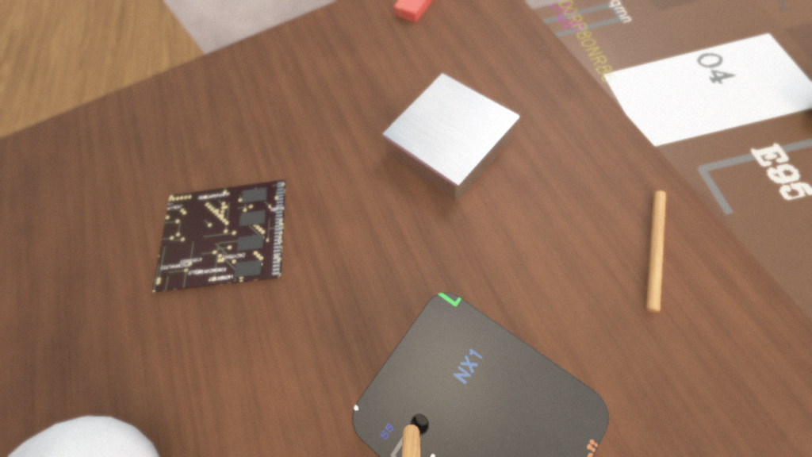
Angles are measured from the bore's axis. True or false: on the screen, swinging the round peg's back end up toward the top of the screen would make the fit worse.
False
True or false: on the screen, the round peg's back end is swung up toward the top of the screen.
False
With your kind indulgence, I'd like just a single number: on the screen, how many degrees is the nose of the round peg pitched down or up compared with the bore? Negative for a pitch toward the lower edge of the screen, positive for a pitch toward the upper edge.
+21.1°
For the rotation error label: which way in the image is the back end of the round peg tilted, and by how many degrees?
Right, 5.0°
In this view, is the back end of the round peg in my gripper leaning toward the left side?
No
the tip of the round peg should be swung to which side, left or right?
right
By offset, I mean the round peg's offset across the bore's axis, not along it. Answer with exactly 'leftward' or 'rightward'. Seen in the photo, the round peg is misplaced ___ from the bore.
leftward
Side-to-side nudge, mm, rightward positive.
1 mm
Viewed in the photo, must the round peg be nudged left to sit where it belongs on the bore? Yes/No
No
